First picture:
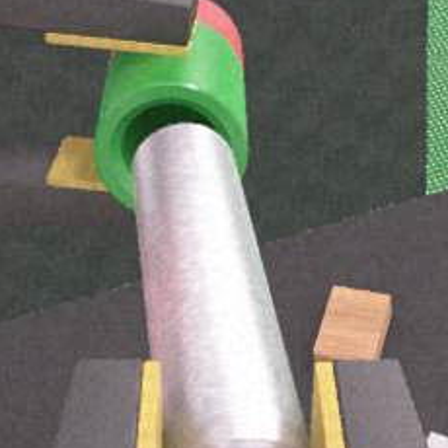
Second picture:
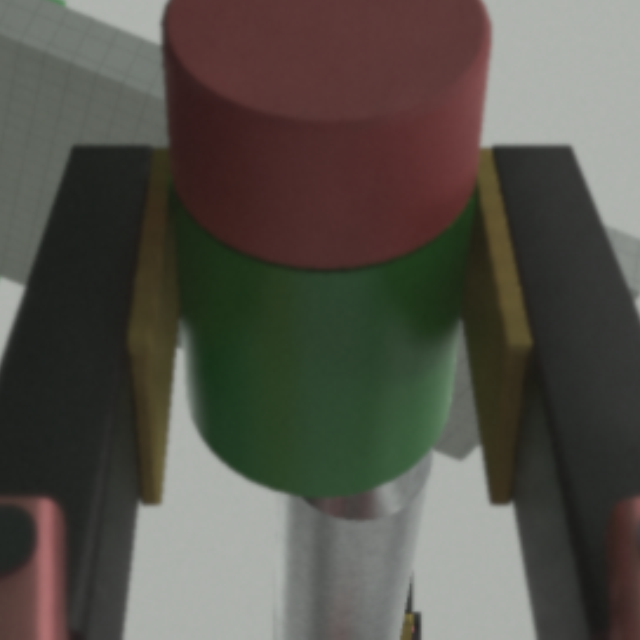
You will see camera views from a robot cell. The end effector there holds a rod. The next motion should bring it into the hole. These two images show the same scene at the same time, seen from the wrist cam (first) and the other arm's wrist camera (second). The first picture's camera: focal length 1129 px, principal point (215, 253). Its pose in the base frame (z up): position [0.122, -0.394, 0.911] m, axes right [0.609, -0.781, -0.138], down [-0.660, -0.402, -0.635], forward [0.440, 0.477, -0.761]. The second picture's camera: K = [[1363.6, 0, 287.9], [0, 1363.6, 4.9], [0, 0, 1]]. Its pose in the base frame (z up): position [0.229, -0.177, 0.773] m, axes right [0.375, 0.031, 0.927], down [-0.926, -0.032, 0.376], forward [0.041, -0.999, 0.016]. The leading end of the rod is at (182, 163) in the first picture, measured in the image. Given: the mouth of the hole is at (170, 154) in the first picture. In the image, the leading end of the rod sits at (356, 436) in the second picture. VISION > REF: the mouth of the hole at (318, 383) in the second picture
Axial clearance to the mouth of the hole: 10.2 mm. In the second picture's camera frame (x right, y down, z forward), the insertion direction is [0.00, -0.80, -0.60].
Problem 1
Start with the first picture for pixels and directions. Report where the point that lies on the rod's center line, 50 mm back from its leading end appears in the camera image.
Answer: (223, 387)

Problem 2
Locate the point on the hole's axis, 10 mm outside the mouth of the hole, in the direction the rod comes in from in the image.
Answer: (168, 185)

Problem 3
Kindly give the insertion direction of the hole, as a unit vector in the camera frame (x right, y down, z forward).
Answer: [0.00, -0.53, 0.85]

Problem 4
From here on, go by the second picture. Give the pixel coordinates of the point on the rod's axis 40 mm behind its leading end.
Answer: (337, 615)

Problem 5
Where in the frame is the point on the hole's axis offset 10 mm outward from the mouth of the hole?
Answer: (317, 451)

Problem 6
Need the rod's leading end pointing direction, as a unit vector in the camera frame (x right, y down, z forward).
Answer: [0.02, -0.73, -0.68]

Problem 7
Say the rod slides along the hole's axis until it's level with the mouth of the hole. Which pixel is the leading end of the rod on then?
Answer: (360, 367)

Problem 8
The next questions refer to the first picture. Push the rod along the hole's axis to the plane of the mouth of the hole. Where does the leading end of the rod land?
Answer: (183, 132)

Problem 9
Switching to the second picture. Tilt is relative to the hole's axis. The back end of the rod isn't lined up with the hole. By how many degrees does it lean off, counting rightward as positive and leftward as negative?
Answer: -1.5°

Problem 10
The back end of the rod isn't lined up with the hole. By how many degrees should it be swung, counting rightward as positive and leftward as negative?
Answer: +1.5°

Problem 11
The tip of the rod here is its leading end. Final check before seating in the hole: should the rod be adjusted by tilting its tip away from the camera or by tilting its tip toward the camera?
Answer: It should be adjusted by tilting its tip 6.3° away from the camera.

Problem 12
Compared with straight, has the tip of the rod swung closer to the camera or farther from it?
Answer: closer

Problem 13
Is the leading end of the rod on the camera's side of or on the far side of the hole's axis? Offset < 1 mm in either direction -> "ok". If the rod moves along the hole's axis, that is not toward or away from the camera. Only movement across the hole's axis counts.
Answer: far side

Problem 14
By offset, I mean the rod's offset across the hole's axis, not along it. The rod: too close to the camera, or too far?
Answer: Too far
